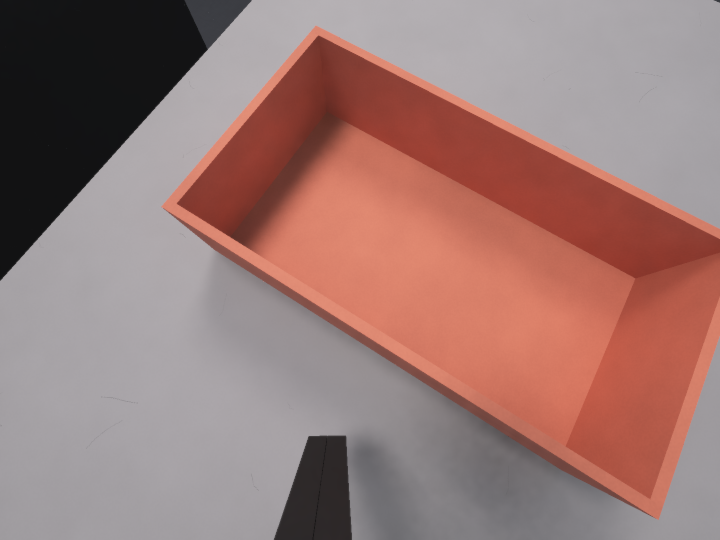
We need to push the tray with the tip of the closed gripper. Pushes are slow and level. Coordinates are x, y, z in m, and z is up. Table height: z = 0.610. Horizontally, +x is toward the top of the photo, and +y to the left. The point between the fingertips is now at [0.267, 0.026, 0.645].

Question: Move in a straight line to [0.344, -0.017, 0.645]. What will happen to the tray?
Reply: It slides along with almost no turn.

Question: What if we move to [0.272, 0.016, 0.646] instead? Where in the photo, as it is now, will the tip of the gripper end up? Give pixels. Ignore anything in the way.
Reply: [358, 435]
